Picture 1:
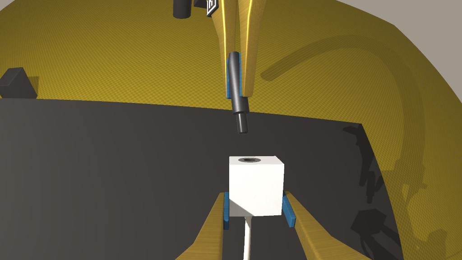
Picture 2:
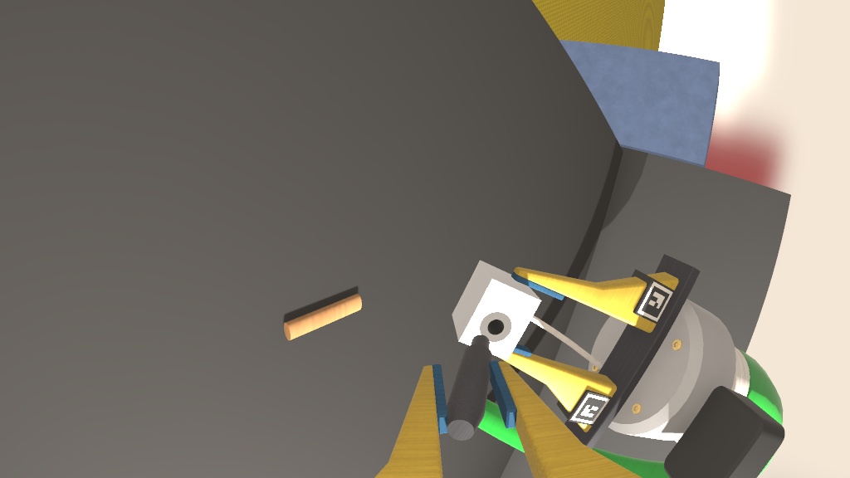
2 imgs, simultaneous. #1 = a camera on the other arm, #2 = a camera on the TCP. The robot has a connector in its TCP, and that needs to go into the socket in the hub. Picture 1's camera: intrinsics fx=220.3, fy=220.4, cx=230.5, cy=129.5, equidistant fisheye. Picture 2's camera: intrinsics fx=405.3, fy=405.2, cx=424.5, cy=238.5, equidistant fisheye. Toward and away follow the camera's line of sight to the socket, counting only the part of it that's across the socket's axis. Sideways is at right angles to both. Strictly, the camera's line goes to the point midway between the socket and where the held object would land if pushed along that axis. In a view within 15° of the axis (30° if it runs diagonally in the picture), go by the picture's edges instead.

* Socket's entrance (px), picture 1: [249, 159]
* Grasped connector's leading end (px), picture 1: [243, 134]
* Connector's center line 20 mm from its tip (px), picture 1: [239, 96]
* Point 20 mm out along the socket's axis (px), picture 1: [249, 118]
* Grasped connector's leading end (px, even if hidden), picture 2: [480, 341]
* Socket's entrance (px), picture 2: [495, 327]
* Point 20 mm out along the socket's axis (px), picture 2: [508, 353]
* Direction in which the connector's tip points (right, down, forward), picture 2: [0.22, -0.18, 0.96]
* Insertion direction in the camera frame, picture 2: [-0.03, -0.19, 0.98]
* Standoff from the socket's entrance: 1.19 cm
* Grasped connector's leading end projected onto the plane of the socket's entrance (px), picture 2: [475, 326]
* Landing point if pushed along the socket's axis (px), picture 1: [243, 157]
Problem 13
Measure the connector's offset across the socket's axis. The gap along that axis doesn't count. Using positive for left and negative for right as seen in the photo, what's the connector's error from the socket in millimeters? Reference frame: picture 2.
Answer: +6.2 mm
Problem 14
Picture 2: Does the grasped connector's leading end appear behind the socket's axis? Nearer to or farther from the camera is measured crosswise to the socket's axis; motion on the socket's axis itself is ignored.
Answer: No
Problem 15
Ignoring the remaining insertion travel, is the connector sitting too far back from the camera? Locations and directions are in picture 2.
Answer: No.
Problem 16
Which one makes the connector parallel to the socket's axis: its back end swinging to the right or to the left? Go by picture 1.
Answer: Right
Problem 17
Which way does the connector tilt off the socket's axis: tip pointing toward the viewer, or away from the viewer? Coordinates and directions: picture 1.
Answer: Toward
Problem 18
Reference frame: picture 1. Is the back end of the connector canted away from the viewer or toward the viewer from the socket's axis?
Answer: Away
